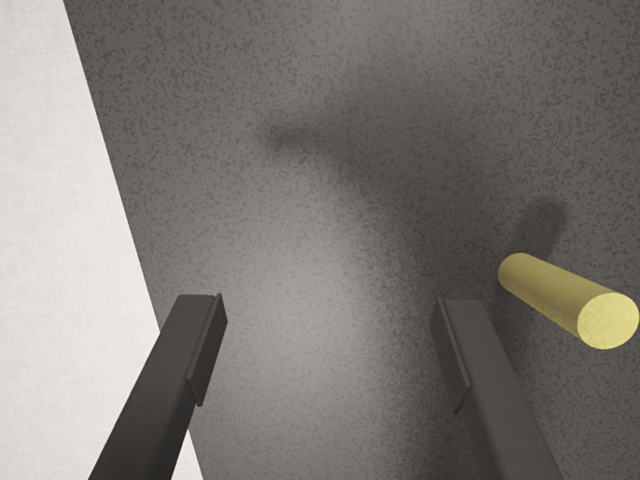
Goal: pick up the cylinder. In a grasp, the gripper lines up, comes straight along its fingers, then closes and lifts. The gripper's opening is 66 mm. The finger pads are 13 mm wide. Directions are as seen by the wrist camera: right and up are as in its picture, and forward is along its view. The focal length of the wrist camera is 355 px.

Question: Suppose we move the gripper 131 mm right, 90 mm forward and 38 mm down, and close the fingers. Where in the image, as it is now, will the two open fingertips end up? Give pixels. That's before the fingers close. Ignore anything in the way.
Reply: (494, 344) and (611, 346)

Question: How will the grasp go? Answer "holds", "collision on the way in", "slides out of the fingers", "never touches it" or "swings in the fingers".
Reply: never touches it
